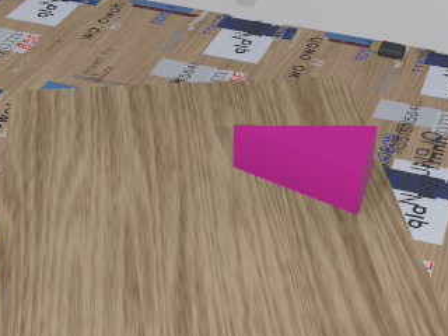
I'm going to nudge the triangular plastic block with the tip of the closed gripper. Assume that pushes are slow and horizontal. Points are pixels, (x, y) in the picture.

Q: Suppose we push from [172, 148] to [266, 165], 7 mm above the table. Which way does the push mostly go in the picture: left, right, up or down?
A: right

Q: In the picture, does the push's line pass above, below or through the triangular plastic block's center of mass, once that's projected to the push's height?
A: Through it

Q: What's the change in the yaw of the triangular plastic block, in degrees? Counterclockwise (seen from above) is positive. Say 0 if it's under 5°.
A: 0
